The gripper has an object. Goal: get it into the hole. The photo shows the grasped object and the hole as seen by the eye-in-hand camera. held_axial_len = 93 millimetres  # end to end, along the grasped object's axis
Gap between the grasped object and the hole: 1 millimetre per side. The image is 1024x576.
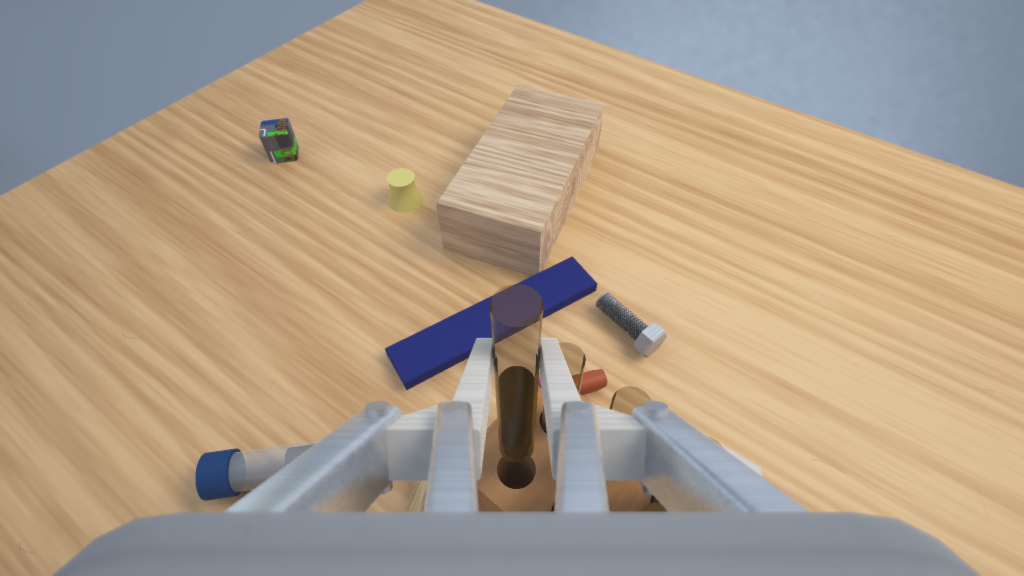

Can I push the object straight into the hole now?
No. Shift the object 4 mm to the near side. Then slide it straight in.
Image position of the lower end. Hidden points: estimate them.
(516, 446)
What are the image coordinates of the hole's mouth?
(516, 469)
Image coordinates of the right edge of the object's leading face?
(532, 446)
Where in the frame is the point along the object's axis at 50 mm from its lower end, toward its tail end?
(516, 385)
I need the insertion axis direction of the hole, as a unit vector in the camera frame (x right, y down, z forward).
[0.00, 0.62, 0.78]
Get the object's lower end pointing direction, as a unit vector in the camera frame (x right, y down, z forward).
[0.00, 0.62, 0.78]
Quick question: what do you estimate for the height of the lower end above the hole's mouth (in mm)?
14 mm
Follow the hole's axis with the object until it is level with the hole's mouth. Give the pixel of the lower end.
(516, 460)
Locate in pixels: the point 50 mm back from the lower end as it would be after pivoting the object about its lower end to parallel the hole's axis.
(516, 385)
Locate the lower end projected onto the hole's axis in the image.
(516, 456)
